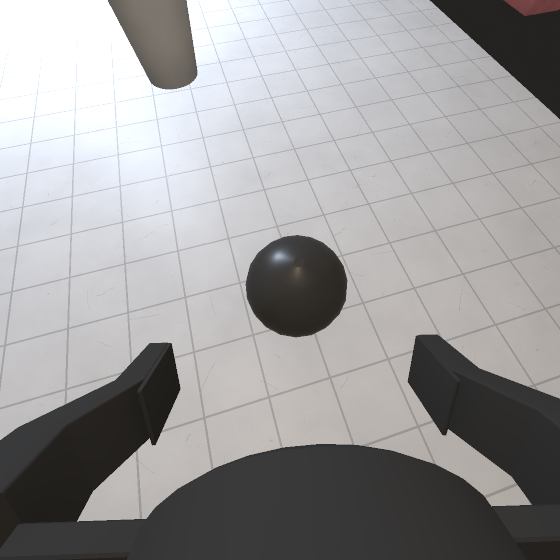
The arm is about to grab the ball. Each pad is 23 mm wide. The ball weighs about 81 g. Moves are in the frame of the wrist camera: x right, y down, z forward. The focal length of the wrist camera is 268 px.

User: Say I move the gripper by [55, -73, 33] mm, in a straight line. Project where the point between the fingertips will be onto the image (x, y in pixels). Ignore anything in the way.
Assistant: [396, 205]

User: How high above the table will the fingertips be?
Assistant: 77 mm

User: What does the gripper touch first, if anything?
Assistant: Nothing
